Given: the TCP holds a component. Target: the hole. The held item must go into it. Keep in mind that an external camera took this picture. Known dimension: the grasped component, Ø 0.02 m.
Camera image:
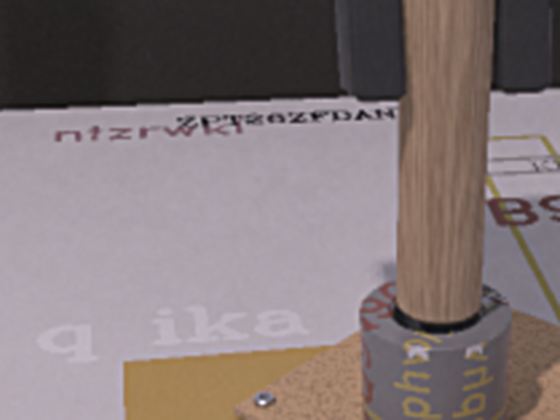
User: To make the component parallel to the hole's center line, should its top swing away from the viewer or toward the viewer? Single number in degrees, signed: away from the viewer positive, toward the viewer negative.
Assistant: -2

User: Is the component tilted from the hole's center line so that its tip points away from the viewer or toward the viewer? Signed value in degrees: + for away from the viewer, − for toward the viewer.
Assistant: -2

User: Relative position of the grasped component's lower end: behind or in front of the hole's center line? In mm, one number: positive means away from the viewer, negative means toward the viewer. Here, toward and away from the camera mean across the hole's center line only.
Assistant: -1

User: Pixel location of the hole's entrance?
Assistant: [436, 309]

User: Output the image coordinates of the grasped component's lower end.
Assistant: [439, 305]

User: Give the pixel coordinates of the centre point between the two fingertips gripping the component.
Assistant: [444, 92]

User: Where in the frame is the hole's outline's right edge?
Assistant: [480, 310]

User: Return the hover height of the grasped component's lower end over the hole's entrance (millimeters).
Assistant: 2

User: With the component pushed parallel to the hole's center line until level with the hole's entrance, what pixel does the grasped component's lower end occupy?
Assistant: [439, 311]

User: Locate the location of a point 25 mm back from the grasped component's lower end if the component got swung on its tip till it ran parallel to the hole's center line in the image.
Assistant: [440, 208]
